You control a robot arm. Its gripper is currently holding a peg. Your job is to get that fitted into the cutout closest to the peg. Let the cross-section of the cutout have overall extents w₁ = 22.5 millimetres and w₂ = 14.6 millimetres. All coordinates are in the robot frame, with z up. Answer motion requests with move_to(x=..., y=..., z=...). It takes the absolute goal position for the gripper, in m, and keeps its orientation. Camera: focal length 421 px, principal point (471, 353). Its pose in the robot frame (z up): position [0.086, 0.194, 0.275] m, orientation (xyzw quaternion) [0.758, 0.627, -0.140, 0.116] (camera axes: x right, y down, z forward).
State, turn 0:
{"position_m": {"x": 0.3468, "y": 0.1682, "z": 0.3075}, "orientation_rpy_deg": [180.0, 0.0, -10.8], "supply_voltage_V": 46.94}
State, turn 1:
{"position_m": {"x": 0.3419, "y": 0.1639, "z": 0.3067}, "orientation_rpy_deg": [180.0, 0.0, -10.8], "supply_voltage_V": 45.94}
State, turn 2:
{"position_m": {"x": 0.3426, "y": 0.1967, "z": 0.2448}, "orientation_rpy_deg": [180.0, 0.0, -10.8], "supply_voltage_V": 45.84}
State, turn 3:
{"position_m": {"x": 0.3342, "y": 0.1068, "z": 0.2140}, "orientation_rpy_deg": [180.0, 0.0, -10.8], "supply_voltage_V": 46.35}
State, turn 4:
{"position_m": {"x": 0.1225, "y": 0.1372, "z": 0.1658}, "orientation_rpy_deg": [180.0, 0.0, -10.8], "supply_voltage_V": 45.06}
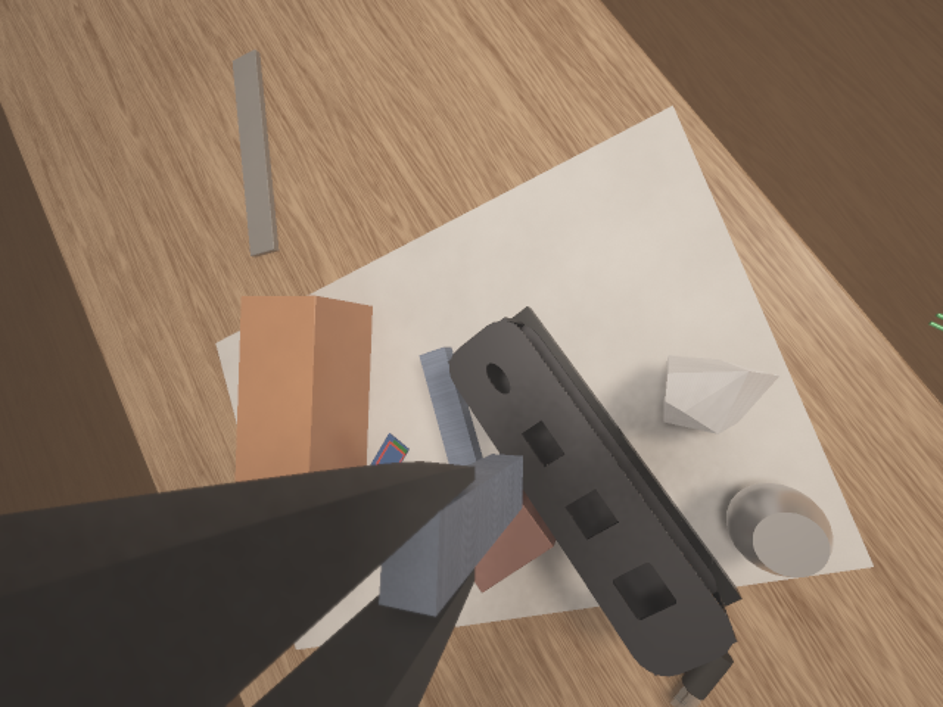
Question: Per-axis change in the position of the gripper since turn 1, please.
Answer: {"x": -0.2194, "y": -0.0267, "z": -0.1409}
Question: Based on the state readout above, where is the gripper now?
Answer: {"x": 0.1225, "y": 0.1372, "z": 0.1658}
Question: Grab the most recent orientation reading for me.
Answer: [180.0, 0.0, -10.8]
